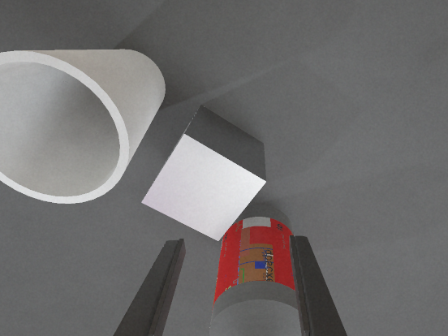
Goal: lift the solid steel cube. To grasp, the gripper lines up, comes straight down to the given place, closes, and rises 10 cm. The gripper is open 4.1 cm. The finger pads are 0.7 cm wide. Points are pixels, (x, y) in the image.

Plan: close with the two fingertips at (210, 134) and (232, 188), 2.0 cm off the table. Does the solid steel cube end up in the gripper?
No
